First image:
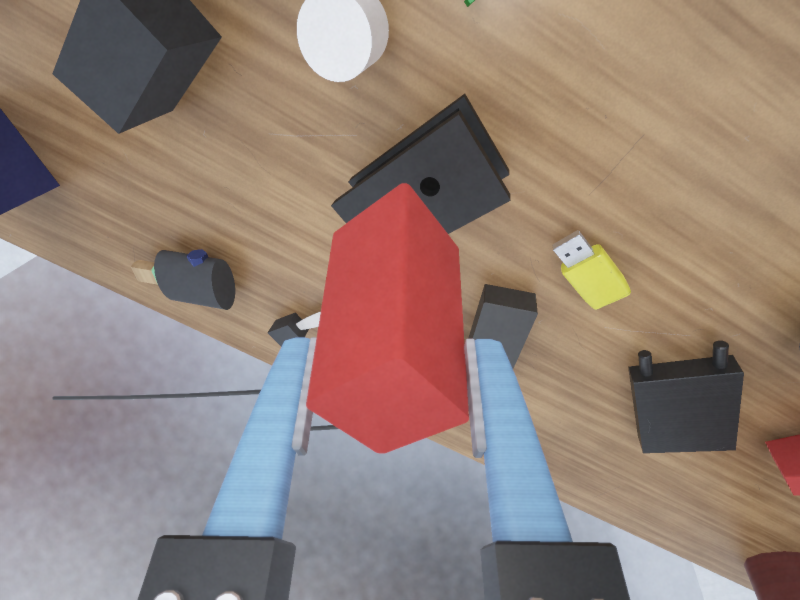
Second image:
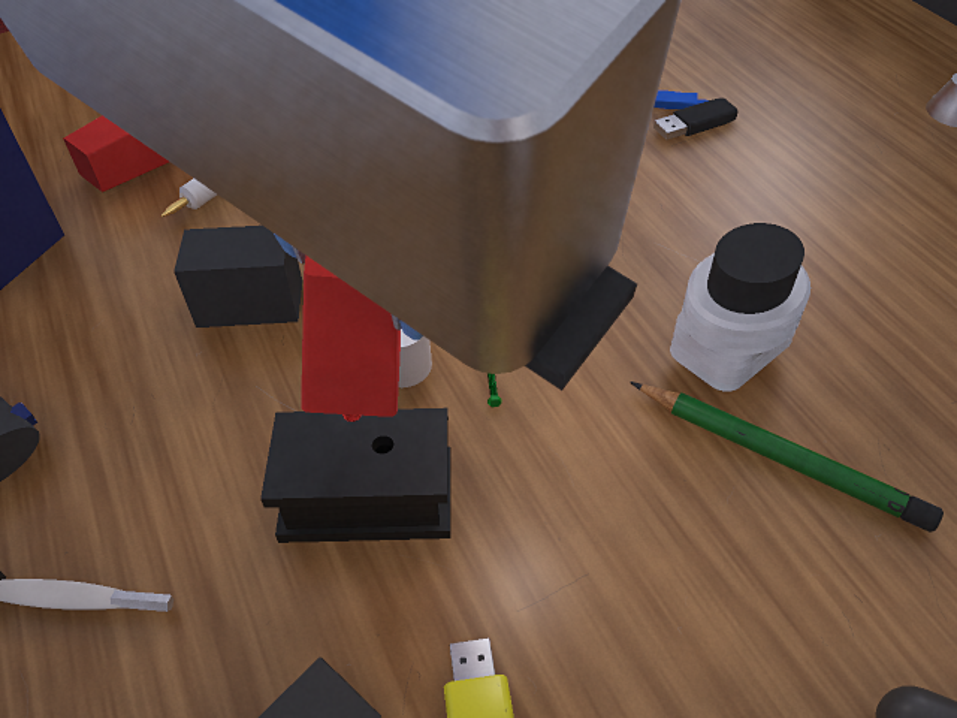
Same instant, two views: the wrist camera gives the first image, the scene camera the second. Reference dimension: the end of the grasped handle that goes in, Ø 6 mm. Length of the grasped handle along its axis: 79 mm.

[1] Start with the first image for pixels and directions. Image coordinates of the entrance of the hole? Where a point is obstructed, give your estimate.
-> [429, 186]
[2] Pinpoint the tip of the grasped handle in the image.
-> [398, 207]
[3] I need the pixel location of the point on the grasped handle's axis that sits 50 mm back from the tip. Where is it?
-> [393, 306]
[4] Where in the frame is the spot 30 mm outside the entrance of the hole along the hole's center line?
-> [415, 229]
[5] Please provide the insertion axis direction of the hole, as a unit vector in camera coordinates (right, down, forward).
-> [0.20, -0.64, 0.74]
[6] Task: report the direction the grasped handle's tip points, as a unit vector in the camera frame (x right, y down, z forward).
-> [0.02, -0.65, 0.76]
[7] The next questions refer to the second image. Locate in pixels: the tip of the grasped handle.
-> [351, 414]
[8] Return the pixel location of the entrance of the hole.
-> [382, 444]
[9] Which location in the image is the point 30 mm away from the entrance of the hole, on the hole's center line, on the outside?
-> [372, 386]
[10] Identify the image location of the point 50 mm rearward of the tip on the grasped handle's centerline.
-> [353, 317]
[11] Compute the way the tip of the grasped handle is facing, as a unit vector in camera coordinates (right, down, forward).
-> [-0.13, 0.57, 0.81]
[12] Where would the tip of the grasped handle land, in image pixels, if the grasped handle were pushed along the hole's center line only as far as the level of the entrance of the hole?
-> [356, 437]
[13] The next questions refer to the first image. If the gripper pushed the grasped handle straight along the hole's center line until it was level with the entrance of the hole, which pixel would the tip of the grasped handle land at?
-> [405, 191]
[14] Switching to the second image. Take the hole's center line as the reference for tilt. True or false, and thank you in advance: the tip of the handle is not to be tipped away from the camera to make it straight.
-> True
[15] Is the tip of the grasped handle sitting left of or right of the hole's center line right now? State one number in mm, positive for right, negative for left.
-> -7.6
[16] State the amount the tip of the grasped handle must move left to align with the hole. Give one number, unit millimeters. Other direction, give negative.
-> -7.6
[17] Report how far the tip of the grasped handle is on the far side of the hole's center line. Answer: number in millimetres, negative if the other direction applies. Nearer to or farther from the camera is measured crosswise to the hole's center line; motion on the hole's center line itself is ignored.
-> 5.1
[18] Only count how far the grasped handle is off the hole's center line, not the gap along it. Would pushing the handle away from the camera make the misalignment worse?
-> Yes
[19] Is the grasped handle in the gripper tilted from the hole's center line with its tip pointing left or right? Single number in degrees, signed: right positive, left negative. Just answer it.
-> -7
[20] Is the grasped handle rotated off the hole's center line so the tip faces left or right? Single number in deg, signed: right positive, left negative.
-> -7
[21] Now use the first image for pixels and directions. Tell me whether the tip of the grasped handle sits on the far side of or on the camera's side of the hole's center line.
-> far side
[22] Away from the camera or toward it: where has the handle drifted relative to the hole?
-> Away from it
